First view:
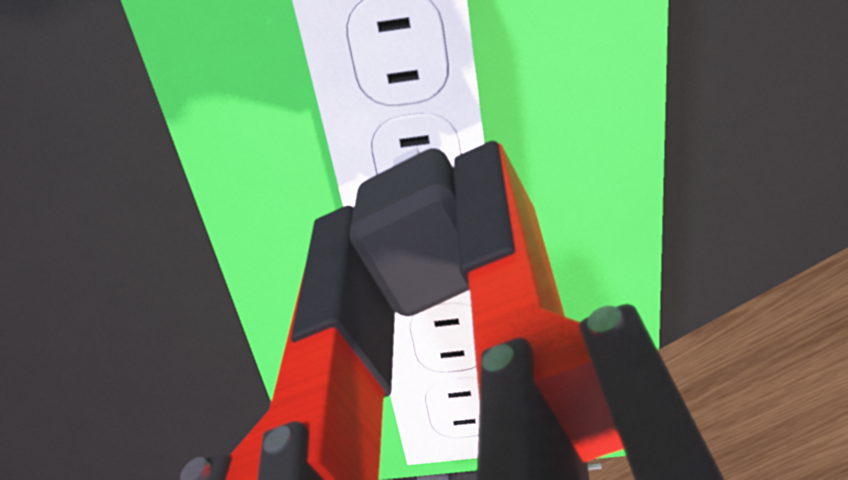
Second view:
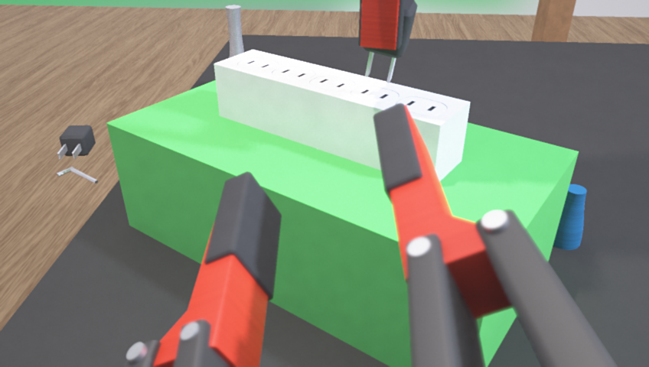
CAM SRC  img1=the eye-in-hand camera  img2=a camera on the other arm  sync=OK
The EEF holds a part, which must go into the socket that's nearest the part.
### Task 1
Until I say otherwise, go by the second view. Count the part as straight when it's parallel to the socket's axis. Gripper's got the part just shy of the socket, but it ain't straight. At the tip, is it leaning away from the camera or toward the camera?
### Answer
Away
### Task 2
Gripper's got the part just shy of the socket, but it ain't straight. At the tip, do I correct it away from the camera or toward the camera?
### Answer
Toward
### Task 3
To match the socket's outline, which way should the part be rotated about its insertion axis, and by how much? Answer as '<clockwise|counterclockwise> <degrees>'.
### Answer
clockwise 19
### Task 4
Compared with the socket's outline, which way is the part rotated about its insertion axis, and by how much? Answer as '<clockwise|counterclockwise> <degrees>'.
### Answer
counterclockwise 19
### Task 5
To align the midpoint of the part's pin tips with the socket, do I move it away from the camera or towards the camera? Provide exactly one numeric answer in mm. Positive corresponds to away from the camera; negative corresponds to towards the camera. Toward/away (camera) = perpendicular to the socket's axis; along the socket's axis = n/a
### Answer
1
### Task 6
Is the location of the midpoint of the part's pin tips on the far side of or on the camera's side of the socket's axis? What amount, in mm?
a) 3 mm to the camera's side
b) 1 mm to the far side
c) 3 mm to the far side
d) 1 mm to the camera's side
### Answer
d
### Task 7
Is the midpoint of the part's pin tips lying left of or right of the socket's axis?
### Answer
right
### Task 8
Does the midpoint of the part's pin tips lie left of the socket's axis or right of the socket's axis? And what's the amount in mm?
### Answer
right, 2 mm
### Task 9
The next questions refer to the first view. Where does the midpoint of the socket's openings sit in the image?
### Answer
(418, 163)
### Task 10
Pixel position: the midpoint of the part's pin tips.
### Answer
(419, 177)
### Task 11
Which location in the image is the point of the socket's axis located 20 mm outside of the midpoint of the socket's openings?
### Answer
(417, 207)
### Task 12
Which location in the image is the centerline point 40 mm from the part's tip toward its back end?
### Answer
(421, 247)
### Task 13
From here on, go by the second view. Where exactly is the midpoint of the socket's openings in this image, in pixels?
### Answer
(374, 93)
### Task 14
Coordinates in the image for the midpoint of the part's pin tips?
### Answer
(378, 78)
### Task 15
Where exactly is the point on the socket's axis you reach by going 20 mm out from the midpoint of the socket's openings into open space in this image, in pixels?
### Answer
(376, 60)
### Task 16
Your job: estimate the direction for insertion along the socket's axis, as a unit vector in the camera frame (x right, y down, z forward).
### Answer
[0.00, 0.86, 0.52]
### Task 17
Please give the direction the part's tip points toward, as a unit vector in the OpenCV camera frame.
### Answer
[-0.13, 0.77, 0.63]
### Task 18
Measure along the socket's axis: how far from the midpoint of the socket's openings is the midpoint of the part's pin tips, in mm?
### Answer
10 mm
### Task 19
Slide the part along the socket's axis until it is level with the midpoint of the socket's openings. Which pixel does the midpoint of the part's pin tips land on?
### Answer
(377, 94)
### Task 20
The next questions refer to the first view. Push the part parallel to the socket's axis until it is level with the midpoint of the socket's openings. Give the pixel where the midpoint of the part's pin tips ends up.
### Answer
(419, 156)
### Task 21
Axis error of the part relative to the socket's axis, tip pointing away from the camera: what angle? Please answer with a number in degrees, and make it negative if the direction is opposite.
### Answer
11
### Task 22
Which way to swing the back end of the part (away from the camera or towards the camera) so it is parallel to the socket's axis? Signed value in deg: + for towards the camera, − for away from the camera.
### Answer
-11
